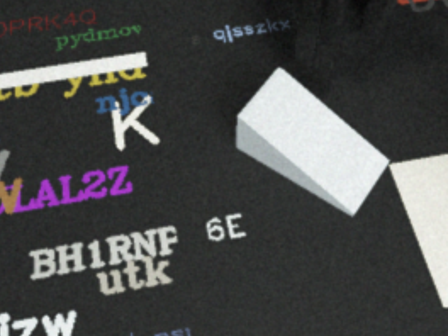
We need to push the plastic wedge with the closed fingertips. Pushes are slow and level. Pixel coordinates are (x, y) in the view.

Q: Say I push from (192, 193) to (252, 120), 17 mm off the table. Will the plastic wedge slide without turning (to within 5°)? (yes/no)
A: no
